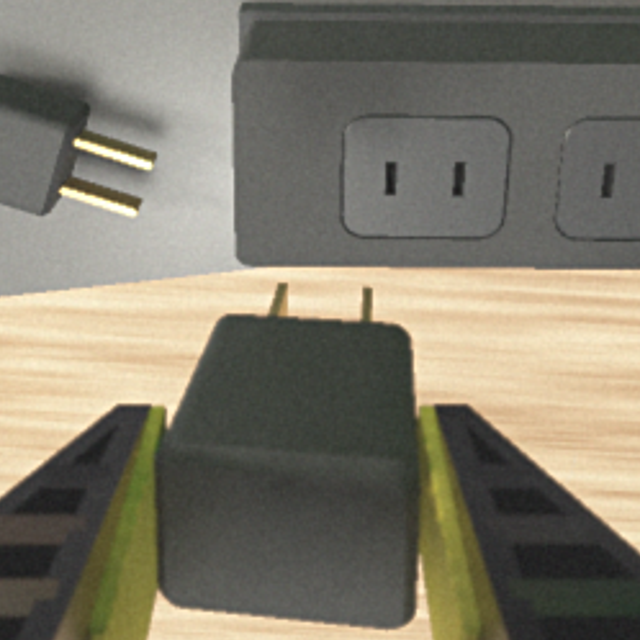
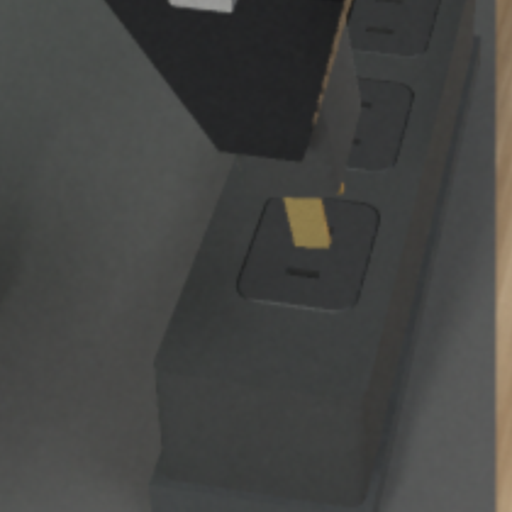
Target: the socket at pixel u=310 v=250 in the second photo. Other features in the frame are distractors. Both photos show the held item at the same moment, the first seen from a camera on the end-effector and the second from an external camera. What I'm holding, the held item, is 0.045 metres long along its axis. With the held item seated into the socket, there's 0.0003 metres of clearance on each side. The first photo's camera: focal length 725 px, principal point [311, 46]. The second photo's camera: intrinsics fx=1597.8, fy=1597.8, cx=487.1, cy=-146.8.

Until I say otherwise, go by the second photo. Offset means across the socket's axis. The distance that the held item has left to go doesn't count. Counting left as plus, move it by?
2.1 mm
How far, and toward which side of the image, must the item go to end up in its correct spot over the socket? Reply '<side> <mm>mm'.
left 2.1mm
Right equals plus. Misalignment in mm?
2.1 mm
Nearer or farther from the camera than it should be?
nearer
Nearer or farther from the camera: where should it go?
farther
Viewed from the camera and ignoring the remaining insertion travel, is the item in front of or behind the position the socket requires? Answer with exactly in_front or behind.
in_front
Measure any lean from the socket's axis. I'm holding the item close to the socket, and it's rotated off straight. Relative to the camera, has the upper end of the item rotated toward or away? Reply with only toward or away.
toward
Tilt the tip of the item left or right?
Left
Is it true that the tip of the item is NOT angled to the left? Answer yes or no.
yes
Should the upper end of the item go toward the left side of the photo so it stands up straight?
No
